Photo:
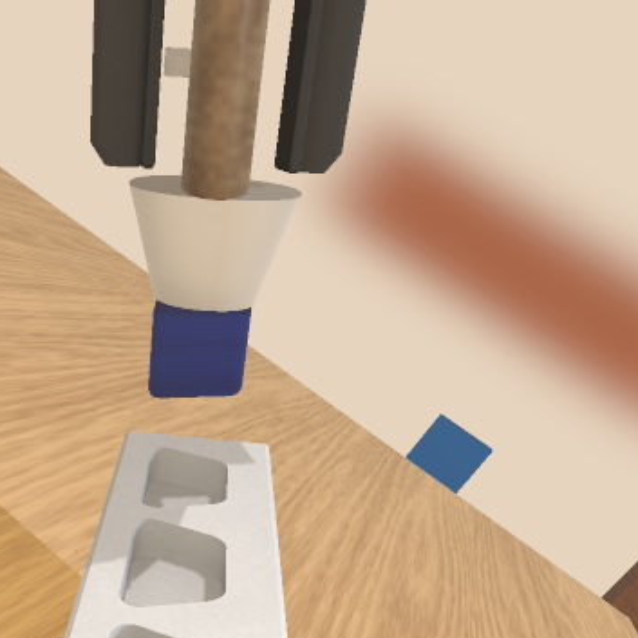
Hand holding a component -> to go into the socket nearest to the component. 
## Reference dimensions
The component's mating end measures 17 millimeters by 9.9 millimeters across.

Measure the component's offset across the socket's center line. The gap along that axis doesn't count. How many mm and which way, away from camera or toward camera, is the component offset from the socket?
4.5 mm away from the camera.
